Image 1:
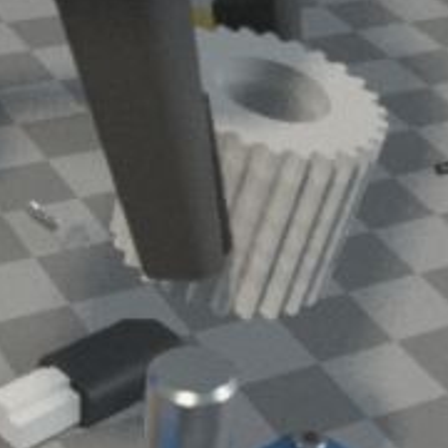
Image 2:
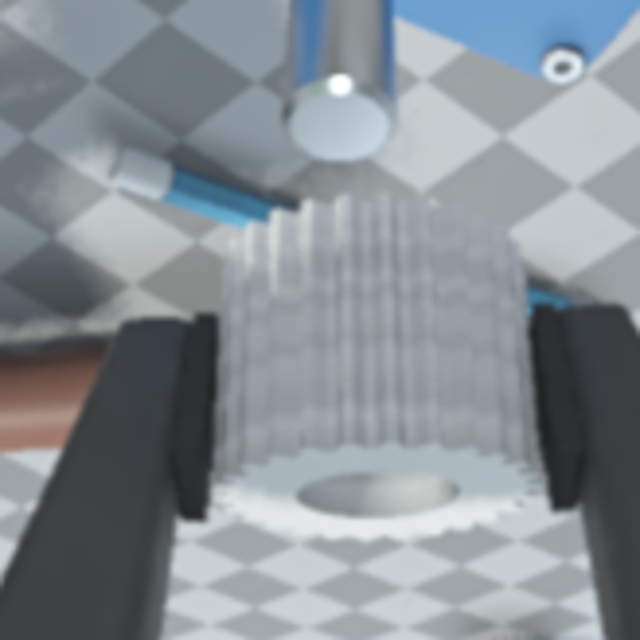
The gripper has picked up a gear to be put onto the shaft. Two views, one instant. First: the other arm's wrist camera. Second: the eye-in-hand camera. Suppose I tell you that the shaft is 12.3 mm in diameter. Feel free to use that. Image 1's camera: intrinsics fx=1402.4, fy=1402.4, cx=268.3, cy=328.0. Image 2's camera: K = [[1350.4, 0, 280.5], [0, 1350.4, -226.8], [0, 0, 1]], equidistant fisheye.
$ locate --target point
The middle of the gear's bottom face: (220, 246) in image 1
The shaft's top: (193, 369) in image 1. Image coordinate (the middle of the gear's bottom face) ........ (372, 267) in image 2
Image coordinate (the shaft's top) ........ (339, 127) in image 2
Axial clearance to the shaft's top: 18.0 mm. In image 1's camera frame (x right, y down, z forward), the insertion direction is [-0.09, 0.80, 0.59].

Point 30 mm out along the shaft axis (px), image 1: (208, 174)
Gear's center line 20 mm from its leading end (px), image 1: (264, 114)
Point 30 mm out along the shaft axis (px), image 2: (334, 360)
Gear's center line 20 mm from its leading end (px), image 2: (377, 460)
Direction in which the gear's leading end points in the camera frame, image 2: [0.01, -0.66, 0.75]
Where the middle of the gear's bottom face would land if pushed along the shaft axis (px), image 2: (372, 135)
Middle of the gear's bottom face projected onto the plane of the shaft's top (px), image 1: (211, 357)

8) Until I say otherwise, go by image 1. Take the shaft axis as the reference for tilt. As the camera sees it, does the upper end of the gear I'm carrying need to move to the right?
No

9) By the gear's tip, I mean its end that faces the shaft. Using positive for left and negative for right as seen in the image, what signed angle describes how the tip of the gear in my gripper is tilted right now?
11°

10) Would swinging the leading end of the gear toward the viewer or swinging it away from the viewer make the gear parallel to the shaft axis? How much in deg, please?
Toward, 2°

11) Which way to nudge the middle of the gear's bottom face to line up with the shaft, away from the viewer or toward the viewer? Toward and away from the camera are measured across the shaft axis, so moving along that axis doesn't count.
Toward

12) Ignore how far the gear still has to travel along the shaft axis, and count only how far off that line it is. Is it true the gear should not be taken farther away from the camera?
Yes

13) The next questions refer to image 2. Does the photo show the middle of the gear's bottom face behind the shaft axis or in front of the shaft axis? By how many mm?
Behind, 1.3 mm

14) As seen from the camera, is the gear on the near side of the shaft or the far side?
far
